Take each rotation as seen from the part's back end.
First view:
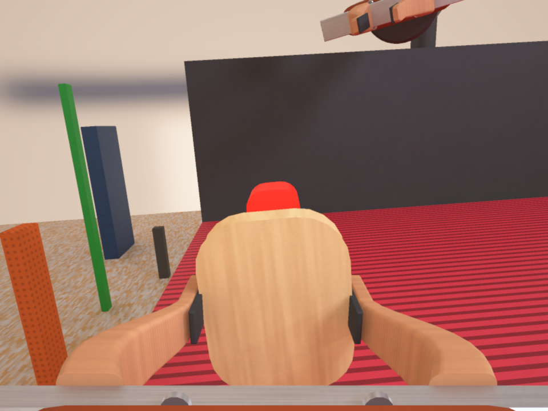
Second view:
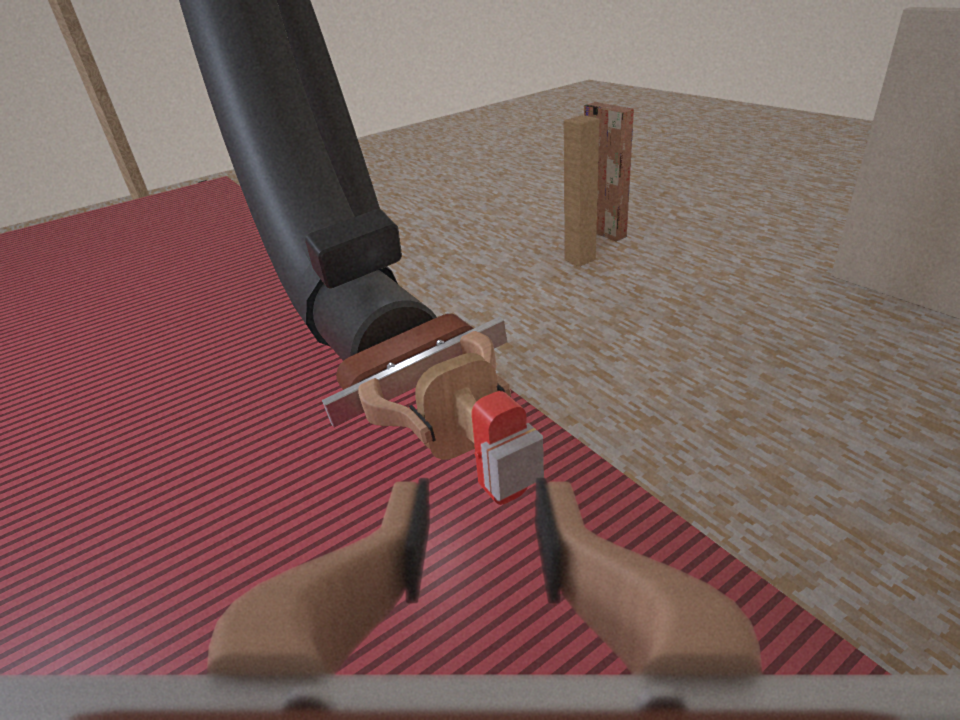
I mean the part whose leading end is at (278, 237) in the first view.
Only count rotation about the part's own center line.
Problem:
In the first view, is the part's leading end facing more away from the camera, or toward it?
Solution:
Away
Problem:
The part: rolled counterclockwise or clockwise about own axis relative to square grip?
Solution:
Counterclockwise
